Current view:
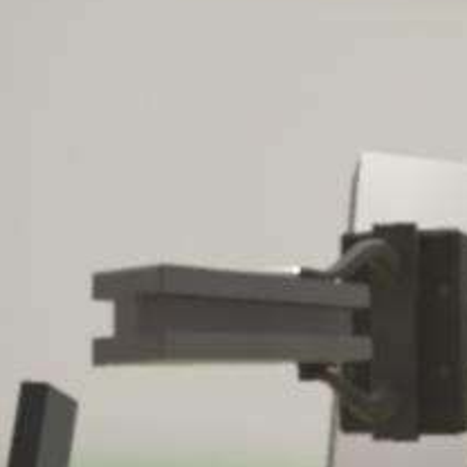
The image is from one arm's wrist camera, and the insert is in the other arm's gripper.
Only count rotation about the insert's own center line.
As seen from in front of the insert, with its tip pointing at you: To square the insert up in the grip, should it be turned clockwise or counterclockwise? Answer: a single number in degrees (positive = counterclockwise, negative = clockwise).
-3

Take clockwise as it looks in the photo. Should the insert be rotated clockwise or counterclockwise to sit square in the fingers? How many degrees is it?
3° clockwise

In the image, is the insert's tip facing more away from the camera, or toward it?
toward
